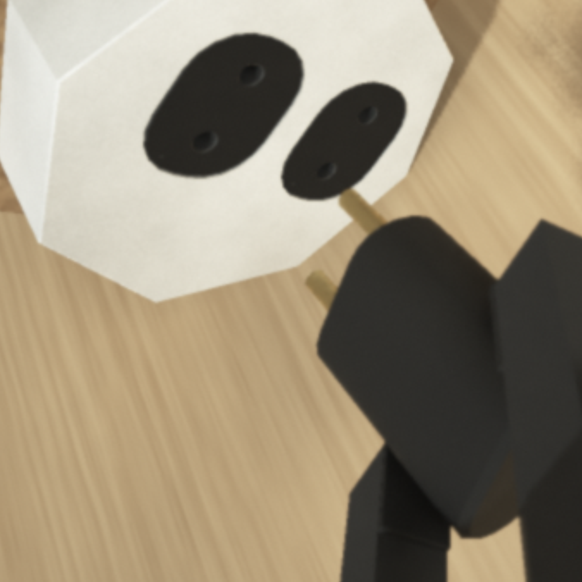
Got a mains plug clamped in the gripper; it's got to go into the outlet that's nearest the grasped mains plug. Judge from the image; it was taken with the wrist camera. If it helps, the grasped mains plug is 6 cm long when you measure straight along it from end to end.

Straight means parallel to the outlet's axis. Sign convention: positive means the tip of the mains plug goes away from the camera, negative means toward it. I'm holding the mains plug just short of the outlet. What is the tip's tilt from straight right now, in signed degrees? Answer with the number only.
6
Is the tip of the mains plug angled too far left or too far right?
Too far left
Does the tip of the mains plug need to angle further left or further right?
Further right
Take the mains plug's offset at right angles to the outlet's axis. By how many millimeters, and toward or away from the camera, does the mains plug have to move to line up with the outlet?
1.7 mm toward the camera.
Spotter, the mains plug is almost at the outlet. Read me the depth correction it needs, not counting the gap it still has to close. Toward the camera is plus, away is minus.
+1.7 mm
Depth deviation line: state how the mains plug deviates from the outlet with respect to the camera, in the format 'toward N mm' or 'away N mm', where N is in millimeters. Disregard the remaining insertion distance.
away 1.7 mm
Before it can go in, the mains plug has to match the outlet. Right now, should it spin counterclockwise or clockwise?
clockwise
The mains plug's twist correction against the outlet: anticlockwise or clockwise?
The twist correction is clockwise.
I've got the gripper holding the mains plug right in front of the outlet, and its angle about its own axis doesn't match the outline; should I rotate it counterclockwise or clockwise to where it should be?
Rotate it 13° clockwise.
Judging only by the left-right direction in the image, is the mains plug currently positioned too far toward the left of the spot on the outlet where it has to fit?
No
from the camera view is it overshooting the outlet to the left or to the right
to the right
